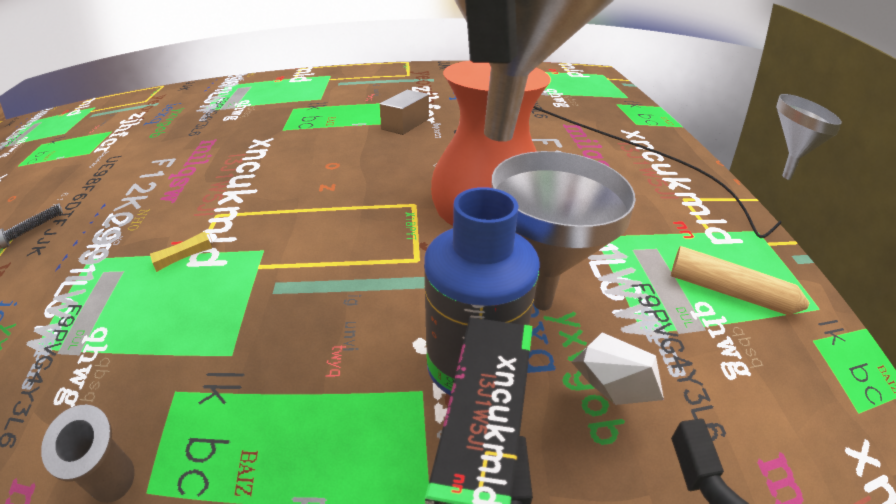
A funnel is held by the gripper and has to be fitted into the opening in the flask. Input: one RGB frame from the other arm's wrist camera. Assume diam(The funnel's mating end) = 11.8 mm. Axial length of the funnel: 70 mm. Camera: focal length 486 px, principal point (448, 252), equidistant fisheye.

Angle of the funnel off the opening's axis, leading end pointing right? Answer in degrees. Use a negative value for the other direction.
-5.6
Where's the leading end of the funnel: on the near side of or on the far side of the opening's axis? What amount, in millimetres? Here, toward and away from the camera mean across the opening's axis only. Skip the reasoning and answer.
Far side, 8.6 mm
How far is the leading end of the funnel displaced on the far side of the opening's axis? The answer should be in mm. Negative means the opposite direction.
8.6
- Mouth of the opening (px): (486, 203)
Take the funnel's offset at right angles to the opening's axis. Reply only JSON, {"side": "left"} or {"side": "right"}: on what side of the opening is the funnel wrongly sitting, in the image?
{"side": "right"}
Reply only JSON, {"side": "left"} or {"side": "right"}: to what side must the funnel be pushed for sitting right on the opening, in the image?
{"side": "left"}
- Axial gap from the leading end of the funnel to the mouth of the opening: 21.7 mm
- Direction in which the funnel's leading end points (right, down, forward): [-0.10, 0.74, 0.67]
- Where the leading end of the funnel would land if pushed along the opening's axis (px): (494, 191)
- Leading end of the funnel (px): (498, 134)
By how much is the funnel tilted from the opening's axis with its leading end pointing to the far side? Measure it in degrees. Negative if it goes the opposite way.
3.1
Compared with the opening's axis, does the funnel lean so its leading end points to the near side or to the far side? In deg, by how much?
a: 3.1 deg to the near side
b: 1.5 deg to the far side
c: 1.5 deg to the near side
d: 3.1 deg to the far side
d
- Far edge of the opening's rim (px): (487, 189)
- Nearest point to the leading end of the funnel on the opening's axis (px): (490, 145)
